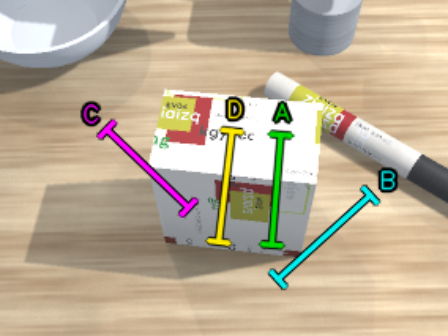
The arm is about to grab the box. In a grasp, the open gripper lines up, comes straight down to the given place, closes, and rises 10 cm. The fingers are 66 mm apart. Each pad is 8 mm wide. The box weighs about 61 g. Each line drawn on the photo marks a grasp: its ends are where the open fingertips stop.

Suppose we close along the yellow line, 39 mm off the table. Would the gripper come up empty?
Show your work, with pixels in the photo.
Open fingertips: (218, 241) and (232, 131)
Way in: clear.
The fingers overlap it by 35 mm from their tips.
Width at the pads: 43 mm
Once gripped, the pads press on it head-on.
Weight: about 61 g
Center of mass: (237, 179), 6 mm horizontally from the middle of where it's gripped
The pads can hold that.
Answer: No
